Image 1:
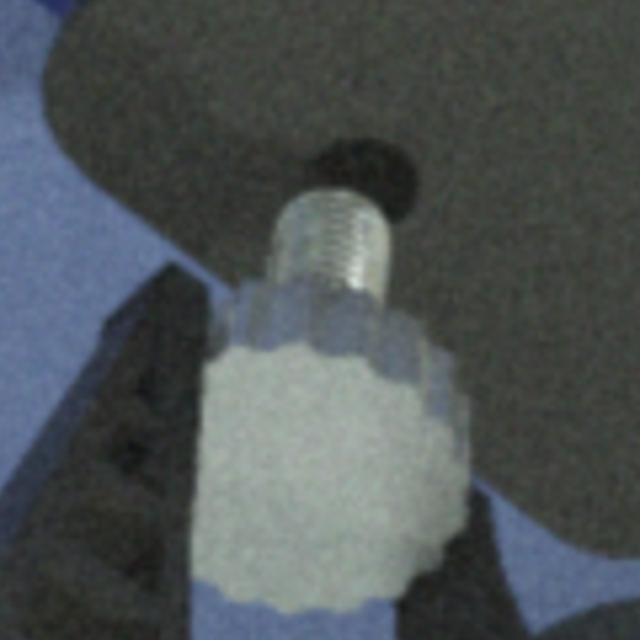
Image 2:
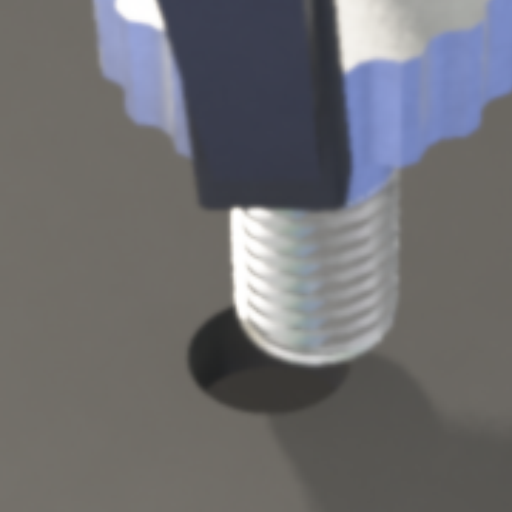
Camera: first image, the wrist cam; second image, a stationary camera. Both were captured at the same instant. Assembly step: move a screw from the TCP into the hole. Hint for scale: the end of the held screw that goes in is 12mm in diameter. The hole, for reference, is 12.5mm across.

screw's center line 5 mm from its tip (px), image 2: (316, 263)
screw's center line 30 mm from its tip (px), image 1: (302, 424)
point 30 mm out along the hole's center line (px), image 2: (265, 43)
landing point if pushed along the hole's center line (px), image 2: (317, 363)
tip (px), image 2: (317, 309)
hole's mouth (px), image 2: (269, 355)
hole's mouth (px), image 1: (361, 185)
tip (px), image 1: (333, 235)
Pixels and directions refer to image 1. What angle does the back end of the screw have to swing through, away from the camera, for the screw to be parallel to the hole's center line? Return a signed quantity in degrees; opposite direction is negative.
3
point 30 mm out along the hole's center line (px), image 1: (357, 377)
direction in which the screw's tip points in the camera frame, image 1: [0.10, -0.45, 0.89]
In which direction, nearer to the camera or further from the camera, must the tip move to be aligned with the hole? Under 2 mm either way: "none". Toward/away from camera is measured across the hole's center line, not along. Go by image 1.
nearer
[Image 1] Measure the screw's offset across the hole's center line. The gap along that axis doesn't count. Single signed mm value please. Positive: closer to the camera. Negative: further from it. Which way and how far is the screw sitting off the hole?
-2.4
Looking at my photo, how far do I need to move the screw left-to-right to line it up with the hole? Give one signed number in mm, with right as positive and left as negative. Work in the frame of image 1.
+2.8 mm
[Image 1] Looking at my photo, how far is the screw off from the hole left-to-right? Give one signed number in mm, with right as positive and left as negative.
-2.8 mm
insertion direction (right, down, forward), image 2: [0.08, 0.70, 0.71]
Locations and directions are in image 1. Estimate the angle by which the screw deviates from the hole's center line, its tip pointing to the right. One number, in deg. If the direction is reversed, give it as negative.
4
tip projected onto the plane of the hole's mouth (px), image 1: (334, 203)
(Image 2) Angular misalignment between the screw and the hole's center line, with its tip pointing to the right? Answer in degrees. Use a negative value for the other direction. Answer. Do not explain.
1
